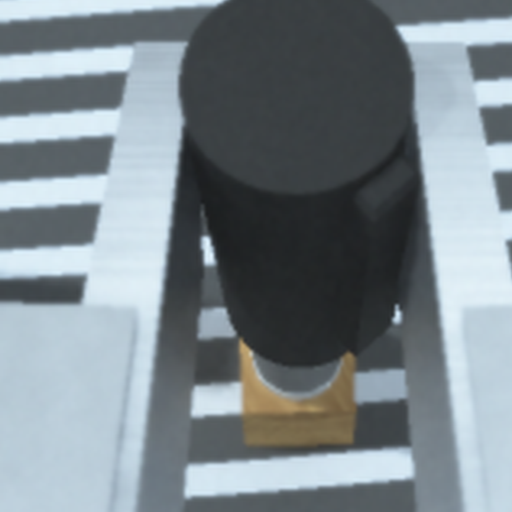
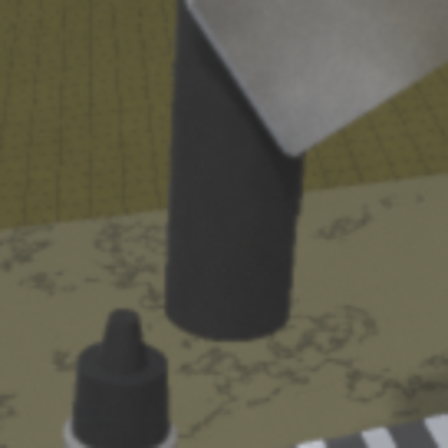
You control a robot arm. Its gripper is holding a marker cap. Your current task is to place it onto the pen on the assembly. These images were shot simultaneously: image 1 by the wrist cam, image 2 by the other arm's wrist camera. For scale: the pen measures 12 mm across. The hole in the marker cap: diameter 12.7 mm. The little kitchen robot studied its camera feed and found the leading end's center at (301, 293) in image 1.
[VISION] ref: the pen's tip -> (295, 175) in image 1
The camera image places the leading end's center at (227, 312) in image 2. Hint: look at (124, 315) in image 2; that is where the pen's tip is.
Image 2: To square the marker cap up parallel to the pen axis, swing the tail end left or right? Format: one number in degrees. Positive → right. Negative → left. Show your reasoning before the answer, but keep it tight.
Leading end at (227, 312)
20 mm back along its center line: (236, 154)
If it were straight, that would be at (237, 153)
The difference has a component of 1.2 px left
At about 8.9 px/mm, that's 1.2 / 8.9 = 0.1 mm
Its tail end leans asin(0.1 / 20) = 0° that way
=> 0
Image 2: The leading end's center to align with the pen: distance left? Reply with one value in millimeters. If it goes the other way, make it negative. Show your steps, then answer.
Leading end at (227, 312), pen at (124, 315)
Gap along the axis ≈ 0.2 mm
Pushed straight on, it lands at (226, 314)
Its miss has a component of 102.7 px right
Scale that way ≈ 8.56 px/mm
Offset = 102.7 / 8.56 = 12.0 mm
=> 12.0
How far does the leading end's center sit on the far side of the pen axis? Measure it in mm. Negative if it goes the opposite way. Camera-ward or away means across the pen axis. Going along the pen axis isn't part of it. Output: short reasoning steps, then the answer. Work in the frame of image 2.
Image 2: leading end at (227, 312), pen at (124, 315)
Image 1: leading end at (301, 293), pen at (295, 175)
Let g be the gap along the axis, d the offset away from image 2's camera, and s the offset to the right in image 2
s ≈ 12.0 mm
In image 2 it looks 0.8 mm out along the axis: 0.88 g + 0.47 d - 0.02 s = 0.8
In image 1 it looks 0.5 mm across the axis (right is positive): 0.99 d - 0.11 s = 0.5
Solving: g = 0.2 mm, d = 1.8 mm
=> 1.8
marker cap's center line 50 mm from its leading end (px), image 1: (296, 81)
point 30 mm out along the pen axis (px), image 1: (294, 48)
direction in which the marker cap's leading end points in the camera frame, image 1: [0.01, 0.41, 0.91]
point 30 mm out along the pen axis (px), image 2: (133, 70)
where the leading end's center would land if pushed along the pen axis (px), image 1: (301, 294)
